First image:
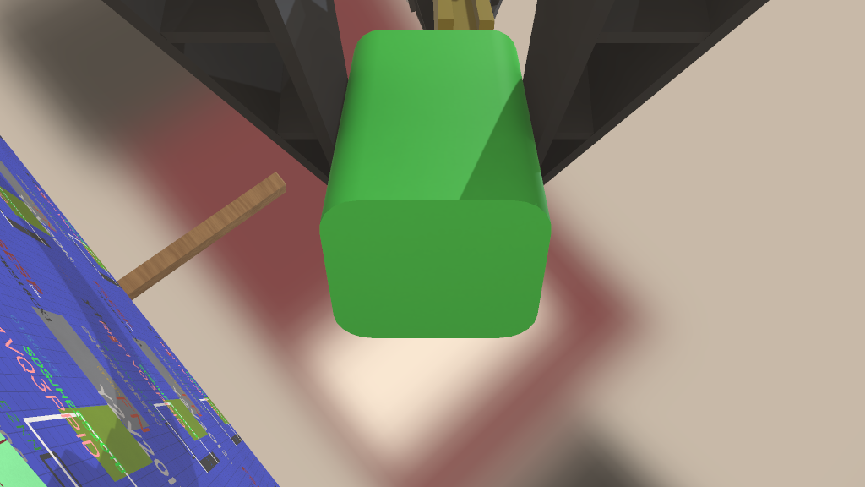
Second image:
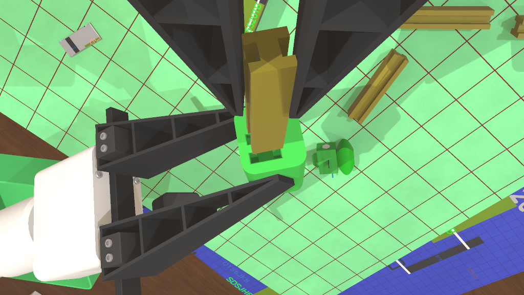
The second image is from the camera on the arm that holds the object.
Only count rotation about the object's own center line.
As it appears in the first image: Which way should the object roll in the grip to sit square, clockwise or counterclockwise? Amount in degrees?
Counterclockwise, 14.9°
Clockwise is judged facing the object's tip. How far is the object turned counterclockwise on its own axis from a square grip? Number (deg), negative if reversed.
-14.9
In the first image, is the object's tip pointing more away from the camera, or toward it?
Toward
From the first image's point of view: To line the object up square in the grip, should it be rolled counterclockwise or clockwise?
Counterclockwise
